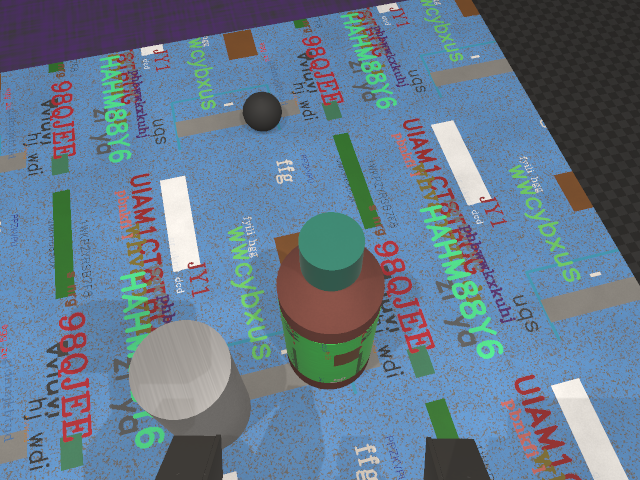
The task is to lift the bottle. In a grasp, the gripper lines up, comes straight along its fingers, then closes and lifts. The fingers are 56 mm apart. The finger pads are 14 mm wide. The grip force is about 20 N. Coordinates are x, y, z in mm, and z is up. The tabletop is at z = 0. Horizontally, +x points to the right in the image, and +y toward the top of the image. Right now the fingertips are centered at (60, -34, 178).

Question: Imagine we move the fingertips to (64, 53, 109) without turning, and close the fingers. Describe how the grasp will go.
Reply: It's held firmly, and lifts cleanly.
